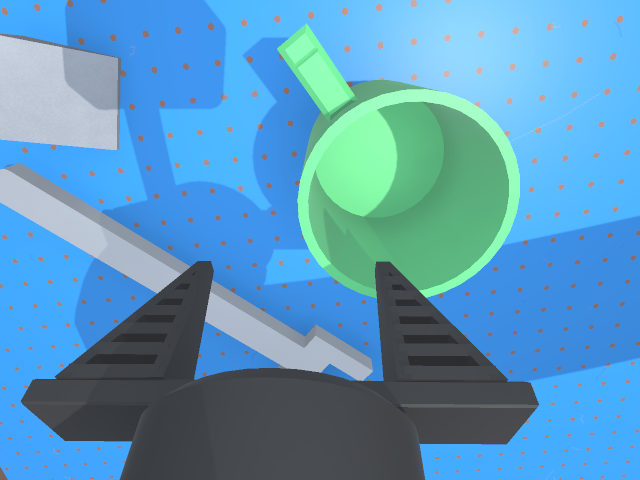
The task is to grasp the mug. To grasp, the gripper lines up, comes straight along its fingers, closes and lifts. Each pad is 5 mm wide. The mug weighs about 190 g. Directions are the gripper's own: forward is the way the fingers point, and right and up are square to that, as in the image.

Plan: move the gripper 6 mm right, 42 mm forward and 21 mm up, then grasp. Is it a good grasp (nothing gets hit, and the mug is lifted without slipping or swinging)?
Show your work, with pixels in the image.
Open fingertips: (242, 142) and (387, 142)
Their height above the table: 61 mm
Way in: clear.
The fingers overlap it by 24 mm from their tips.
Width at the pads: 8 mm
Once gripped, the pads press on it about 5° from head-on.
Weight: about 190 g
Center of mass: (379, 160)
The pads can hold that.
Answer: Yes

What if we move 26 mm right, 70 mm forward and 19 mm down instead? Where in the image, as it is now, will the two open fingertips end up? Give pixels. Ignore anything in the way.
(303, 185) and (413, 185)

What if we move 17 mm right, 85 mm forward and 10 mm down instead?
(285, 153) and (392, 152)

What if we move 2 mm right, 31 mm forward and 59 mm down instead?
(253, 302) and (363, 302)

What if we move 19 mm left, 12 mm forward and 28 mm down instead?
(183, 291) and (317, 292)

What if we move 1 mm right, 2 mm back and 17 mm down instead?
(222, 302) and (373, 303)

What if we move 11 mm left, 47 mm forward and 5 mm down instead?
(211, 192) and (337, 192)

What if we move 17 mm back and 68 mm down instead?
(235, 408) and (364, 409)

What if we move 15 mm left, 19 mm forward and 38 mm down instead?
(203, 293) and (327, 293)
